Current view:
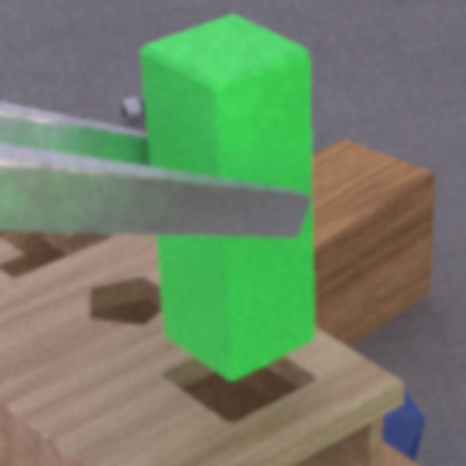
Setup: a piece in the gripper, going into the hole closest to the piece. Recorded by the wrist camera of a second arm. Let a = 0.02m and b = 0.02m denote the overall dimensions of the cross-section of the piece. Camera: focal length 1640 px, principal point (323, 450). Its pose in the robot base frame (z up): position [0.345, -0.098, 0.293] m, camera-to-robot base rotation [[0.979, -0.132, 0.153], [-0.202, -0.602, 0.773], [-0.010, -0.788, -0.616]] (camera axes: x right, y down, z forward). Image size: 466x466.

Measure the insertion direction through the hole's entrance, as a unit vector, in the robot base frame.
[0.00, 0.00, -1.00]

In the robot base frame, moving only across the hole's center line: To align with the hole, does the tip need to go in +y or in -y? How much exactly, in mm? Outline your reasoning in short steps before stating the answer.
Move right ≈ -0.4 mm, along [0.99, -0.13, 0.00]
Move away from the camera ≈ 0.2 mm, along [0.13, 0.99, 0.00]
y: -0.4 × -0.13 + 0.2 × 0.99 = 0.2 mm
Final answer: +y, 0.2 mm

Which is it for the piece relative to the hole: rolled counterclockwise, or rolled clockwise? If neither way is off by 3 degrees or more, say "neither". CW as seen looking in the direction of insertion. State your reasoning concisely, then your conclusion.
Across its tip, its midline runs from (200, 359) to (278, 322)
Matched to the hole, that would run from (200, 359) to (278, 322)
So it's rolled about 0°
Final answer: neither

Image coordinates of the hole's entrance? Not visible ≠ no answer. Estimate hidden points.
(239, 376)

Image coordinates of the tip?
(239, 340)

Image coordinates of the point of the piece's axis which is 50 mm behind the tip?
(226, 85)

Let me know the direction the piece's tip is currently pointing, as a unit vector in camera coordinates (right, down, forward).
[0.01, 0.79, 0.61]

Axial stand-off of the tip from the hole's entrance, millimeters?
8.1 mm

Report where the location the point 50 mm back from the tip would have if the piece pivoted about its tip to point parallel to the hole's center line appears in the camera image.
(227, 86)

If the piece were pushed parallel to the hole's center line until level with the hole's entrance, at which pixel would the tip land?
(241, 376)
